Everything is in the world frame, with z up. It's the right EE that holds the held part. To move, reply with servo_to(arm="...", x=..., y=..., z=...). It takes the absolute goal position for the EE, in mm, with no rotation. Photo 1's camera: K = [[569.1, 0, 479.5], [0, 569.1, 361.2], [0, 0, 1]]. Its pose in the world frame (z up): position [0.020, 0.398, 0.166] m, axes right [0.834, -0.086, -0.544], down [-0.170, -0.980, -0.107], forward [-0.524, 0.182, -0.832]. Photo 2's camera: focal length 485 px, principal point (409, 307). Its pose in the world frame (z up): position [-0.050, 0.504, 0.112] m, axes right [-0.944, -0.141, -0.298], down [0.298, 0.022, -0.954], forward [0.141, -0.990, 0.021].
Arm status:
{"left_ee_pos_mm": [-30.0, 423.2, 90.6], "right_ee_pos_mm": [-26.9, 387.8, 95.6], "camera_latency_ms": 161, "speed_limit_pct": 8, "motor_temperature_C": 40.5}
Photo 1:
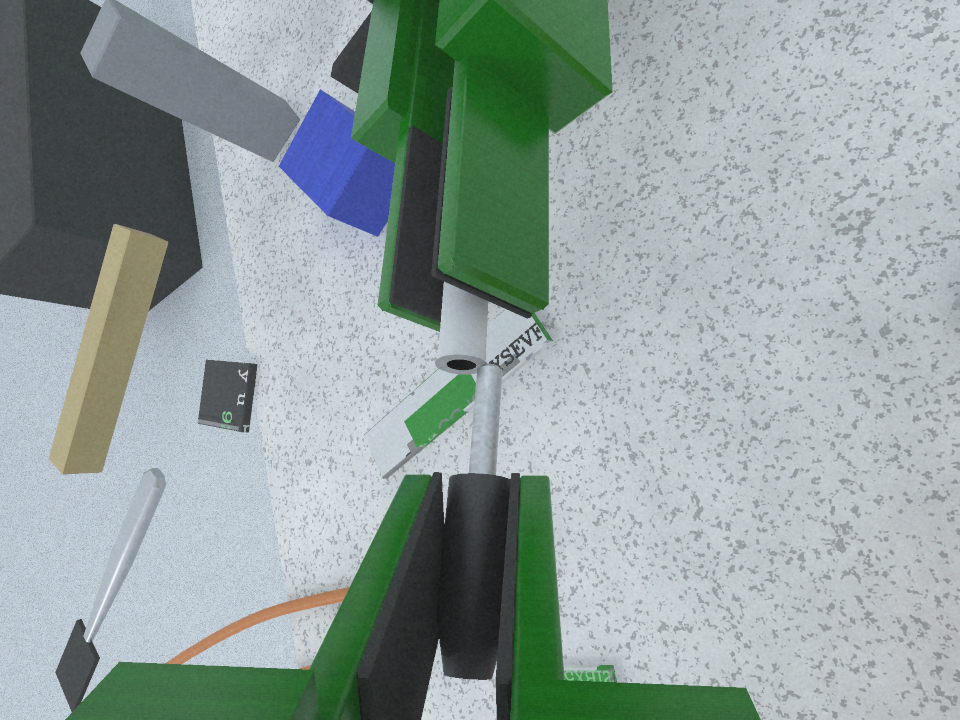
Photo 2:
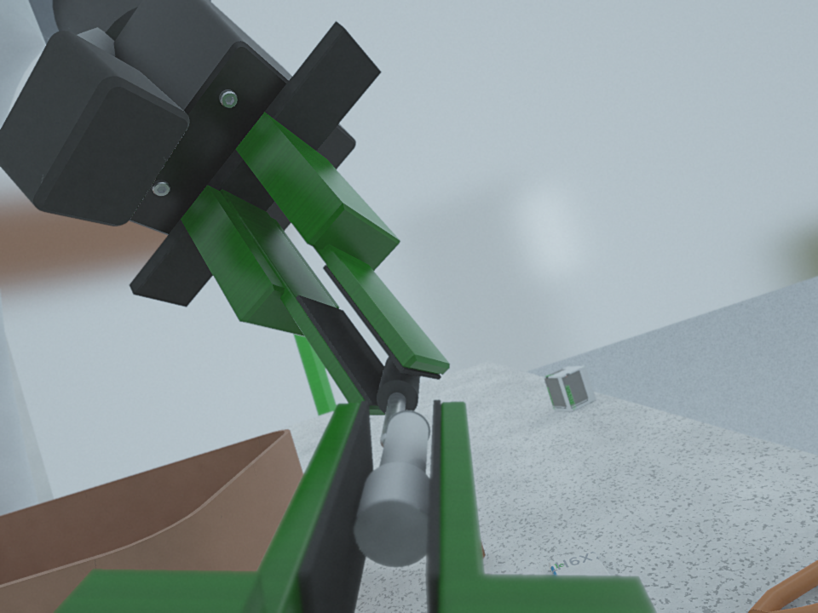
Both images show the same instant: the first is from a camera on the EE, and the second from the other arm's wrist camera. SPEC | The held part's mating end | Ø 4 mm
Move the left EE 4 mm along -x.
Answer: servo_to(arm="left", x=-34.0, y=423.2, z=90.6)

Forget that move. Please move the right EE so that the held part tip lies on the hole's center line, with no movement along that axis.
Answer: servo_to(arm="right", x=-31.2, y=388.2, z=97.3)
